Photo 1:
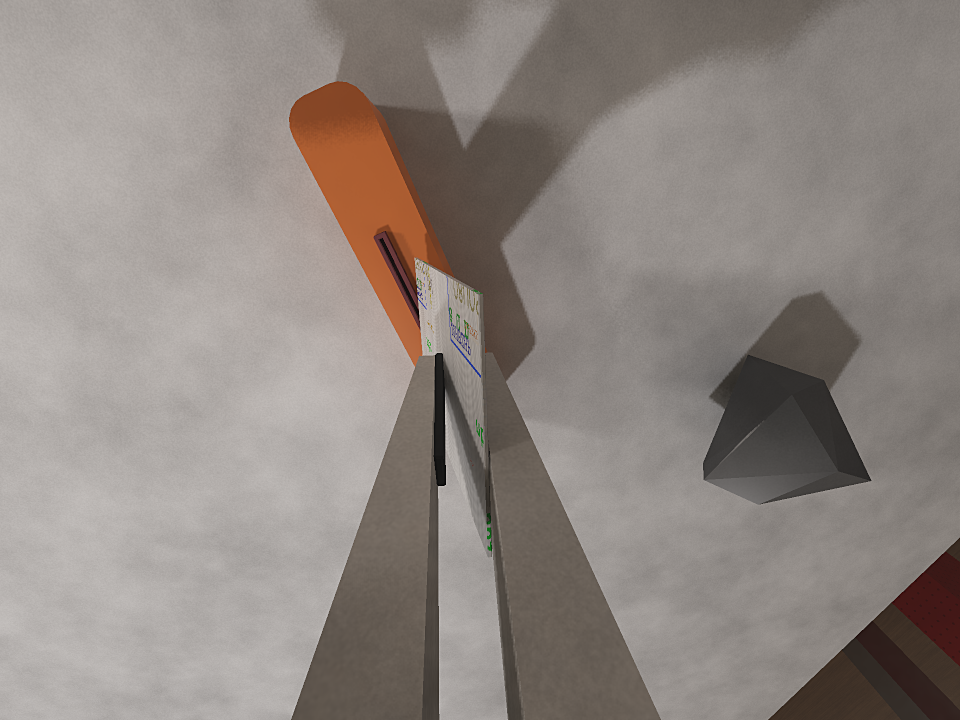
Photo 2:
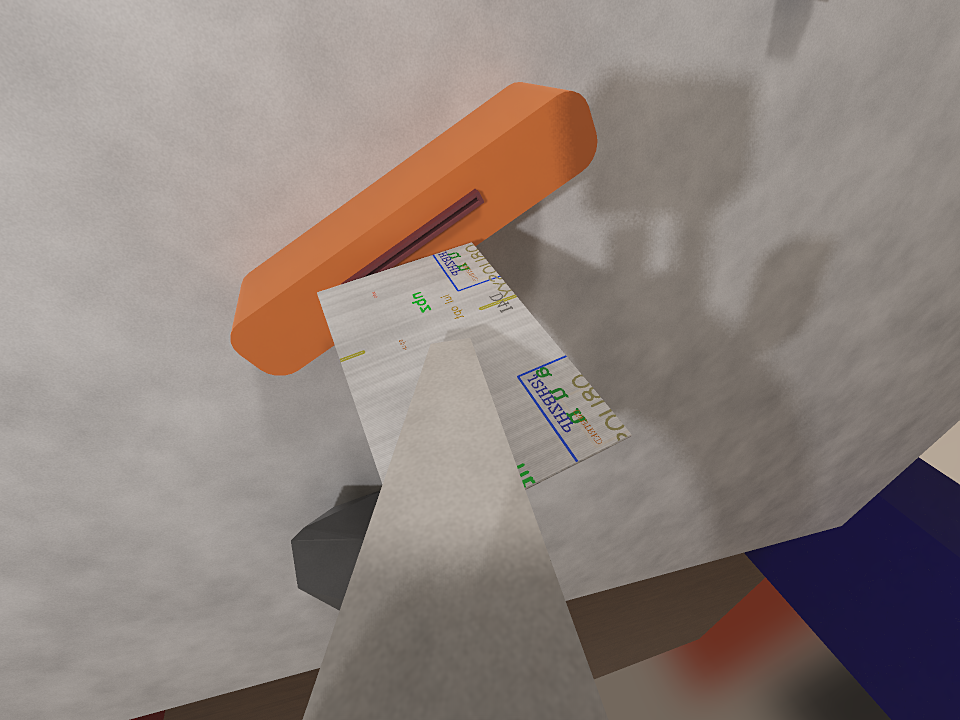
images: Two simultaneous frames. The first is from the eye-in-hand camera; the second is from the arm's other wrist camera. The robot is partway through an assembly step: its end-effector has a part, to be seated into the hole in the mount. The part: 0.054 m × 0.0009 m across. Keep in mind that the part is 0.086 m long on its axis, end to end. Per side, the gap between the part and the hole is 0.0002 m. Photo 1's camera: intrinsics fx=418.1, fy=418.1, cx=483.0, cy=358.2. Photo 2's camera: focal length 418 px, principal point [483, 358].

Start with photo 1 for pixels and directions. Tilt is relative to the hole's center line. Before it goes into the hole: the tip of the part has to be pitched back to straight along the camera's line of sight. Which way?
Toward the lens
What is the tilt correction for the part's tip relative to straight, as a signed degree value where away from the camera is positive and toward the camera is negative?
-7°
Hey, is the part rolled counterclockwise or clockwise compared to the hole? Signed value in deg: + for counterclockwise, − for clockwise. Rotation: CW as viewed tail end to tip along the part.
-21
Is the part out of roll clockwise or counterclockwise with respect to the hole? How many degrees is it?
clockwise, 21°
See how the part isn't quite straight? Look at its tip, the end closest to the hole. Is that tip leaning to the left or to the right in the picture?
Left
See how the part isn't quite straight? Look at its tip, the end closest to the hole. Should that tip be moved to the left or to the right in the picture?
Right
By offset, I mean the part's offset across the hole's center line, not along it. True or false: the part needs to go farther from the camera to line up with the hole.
False
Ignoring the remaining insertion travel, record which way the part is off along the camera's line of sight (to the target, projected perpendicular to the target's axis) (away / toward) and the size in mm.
Away, 7 mm
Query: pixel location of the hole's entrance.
[414, 306]
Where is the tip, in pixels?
[421, 331]
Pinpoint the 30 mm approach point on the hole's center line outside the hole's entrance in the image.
[408, 332]
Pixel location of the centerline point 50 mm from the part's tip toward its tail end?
[447, 375]
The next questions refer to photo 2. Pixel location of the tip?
[398, 266]
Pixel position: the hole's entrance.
[413, 245]
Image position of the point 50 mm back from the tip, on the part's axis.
[458, 370]
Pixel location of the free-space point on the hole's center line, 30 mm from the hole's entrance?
[435, 282]
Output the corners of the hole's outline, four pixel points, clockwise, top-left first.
[350, 287], [474, 199], [476, 202], [353, 289]
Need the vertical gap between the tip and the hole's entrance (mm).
8 mm
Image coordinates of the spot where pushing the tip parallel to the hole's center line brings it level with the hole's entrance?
[393, 257]
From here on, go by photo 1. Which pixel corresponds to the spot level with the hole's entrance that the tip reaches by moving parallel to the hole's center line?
[422, 324]
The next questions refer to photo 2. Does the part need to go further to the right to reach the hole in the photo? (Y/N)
Y
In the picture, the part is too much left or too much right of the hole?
Too much left
